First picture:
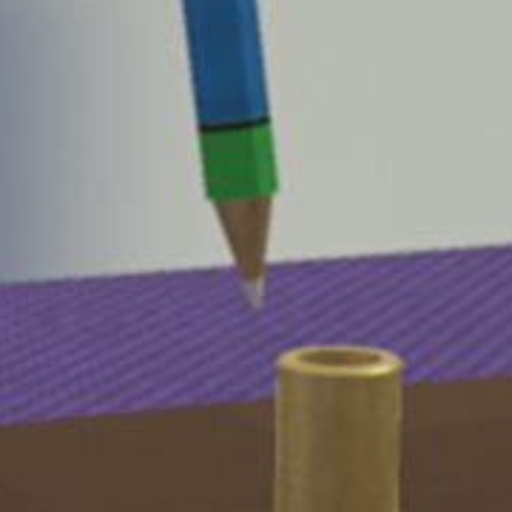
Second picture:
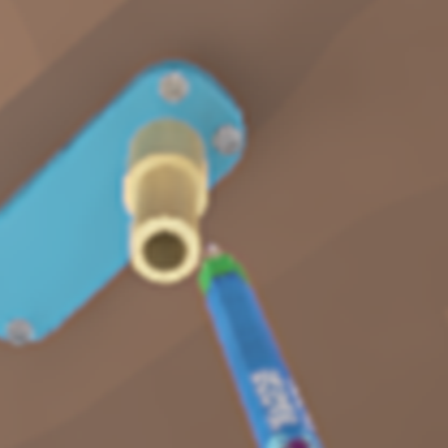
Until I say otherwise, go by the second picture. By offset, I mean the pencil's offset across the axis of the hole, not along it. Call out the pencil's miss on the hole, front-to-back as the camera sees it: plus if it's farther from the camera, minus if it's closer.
-3.2 mm

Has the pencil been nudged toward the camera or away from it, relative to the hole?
Toward it

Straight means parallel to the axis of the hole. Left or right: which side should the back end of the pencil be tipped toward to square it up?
Left

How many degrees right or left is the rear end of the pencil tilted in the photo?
8° right.

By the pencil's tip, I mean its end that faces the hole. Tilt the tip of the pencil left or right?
Right

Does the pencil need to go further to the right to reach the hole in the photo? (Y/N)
N

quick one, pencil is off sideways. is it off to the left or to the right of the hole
to the right

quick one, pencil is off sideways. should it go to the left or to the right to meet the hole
to the left
